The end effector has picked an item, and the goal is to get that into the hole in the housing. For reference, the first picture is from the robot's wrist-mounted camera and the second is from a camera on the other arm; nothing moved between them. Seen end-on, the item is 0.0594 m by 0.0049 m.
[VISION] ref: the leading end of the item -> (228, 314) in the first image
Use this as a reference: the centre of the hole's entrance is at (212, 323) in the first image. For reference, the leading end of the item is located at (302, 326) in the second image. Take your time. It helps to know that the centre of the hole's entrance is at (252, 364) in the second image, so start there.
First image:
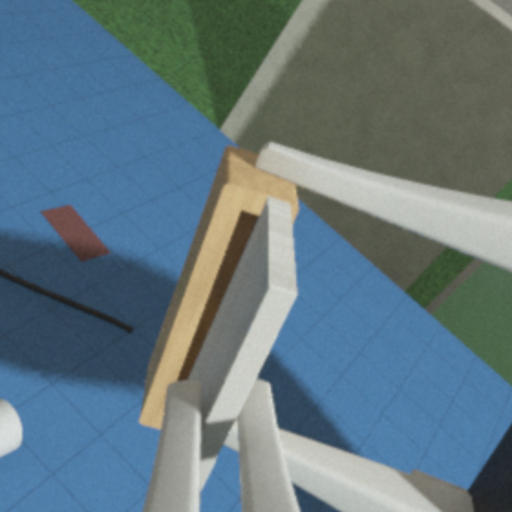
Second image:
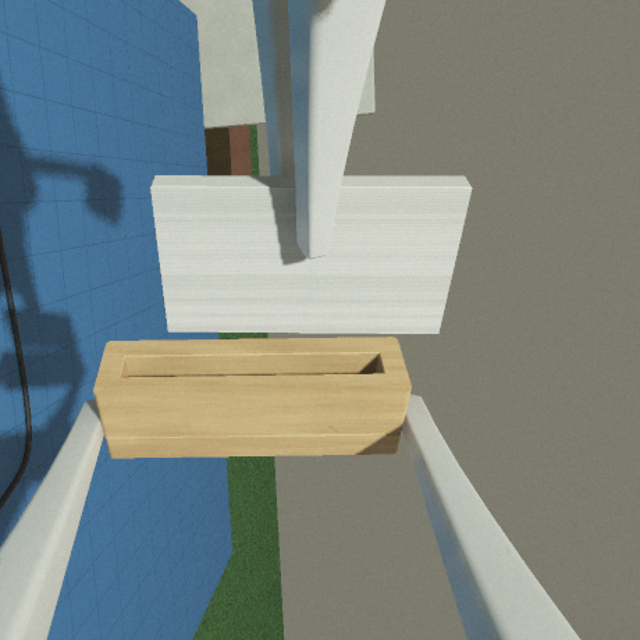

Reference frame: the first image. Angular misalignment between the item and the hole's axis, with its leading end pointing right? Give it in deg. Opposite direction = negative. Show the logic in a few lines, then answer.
Leading end at (228, 314)
30 mm back along its center line: (221, 402)
If it were straight, that would be at (226, 403)
The difference has a component of 5.4 px left
At about 5.4 px/mm, that's 5.4 / 5.4 = 1.0 mm
Its back end leans asin(1.0 / 30) = 2° that way, so its leading end points right
So: 2

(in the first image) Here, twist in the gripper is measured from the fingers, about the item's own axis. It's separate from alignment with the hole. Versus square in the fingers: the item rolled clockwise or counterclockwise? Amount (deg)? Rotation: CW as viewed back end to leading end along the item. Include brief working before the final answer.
Across its leading end, its midline runs from (217, 310) to (238, 317)
Square in the fingers, that would run from (217, 314) to (239, 314)
So it's rolled about 21° clockwise
So: clockwise, 21°

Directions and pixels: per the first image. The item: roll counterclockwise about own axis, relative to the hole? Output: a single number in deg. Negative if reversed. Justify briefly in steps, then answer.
Across its leading end, its midline runs from (217, 310) to (238, 317)
Matched to the hole, that would run from (217, 311) to (238, 317)
So it's rolled about 2° clockwise
So: -2

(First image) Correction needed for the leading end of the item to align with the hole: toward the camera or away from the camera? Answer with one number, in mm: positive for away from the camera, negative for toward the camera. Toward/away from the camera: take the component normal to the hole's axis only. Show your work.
The first image: leading end at (228, 314), hole at (212, 323)
The second image: leading end at (302, 326), hole at (252, 364)
Let g be the gap along the axis, d the offset away from the first image's camera, and s the offset to the right in the first image
s ≈ 3.5 mm
In the first image it looks -2.2 mm out along the axis: 0.56 g + 0.83 d - 0.01 s = -2.2
In the second image it looks 8.2 mm out along the axis: 0.7 g - 0.2 d - 0.68 s = 8.2
Solving: g = 12.0 mm, d = -10.7 mm
So: 10.7
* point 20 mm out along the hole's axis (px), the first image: (210, 375)
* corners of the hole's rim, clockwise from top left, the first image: (240, 210), (269, 219), (188, 420), (163, 413)
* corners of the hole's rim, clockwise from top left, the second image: (125, 356), (379, 352), (384, 372), (120, 376)
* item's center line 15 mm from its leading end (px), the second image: (304, 271)
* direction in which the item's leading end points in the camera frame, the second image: [0.01, 0.81, 0.58]
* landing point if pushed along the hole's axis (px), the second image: (299, 364)
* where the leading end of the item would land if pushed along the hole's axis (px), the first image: (228, 285)

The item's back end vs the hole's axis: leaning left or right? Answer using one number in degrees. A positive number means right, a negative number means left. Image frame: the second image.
0
